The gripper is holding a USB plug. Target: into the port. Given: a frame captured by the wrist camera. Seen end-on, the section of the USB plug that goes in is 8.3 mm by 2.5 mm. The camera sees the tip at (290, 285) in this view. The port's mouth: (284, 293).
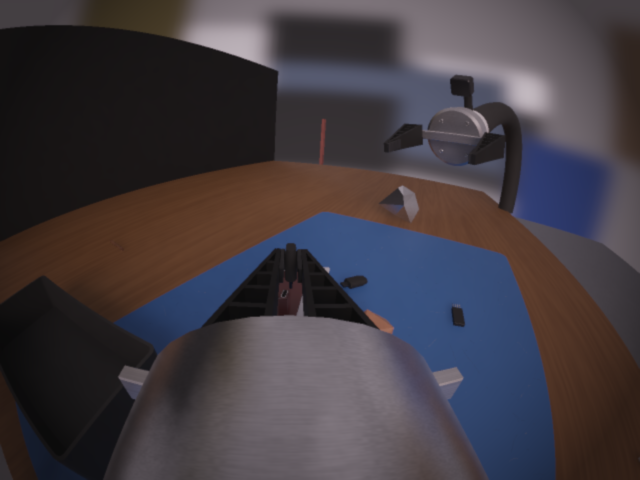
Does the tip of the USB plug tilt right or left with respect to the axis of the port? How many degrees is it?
0.0 degrees

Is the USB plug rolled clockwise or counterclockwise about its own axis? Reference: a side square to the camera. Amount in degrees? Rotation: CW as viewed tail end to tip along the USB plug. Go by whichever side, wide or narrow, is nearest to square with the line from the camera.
Can't tell exactly from this view: somewhere between 14.0 degrees clockwise and 19.0 degrees counterclockwise. I'd look again from closer, or from another side.

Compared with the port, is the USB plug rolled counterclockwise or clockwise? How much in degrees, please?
Can't tell exactly from this view: somewhere between 12.0 degrees clockwise and 21.0 degrees counterclockwise. I'd look again from closer, or from another side.

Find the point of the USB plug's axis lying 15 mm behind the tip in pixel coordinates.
(290, 265)

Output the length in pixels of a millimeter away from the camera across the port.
0.8

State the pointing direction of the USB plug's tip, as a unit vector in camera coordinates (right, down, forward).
[-0.06, 0.92, 0.39]

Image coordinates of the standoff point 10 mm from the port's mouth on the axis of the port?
(284, 281)

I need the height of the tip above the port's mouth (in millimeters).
7.6

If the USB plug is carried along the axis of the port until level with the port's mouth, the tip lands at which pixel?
(290, 294)

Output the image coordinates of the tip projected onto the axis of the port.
(284, 284)
